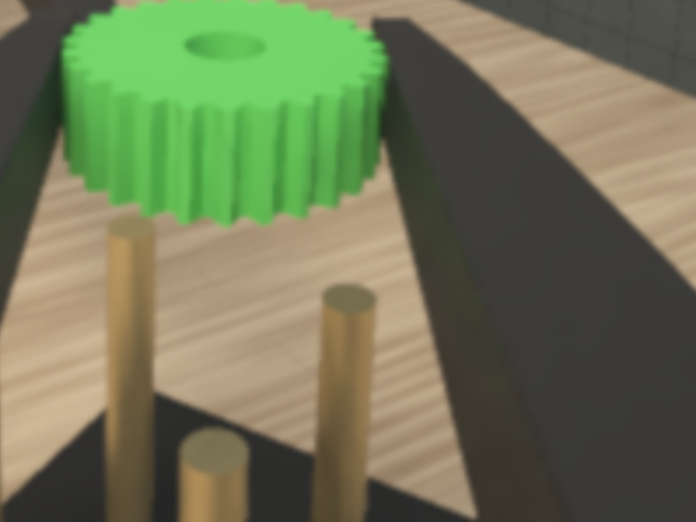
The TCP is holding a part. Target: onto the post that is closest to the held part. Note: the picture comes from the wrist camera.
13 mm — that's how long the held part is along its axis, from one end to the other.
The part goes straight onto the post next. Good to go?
Yes. It's lined up and straight, so slide it straight on.

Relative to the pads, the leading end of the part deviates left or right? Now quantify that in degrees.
0 degrees

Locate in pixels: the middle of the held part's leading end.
[221, 148]

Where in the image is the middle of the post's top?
[214, 451]

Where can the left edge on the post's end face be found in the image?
[180, 450]

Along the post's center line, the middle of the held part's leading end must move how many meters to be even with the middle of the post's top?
0.0430 m

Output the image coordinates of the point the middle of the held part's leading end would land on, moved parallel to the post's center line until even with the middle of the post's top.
[214, 450]

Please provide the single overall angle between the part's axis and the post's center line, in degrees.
0
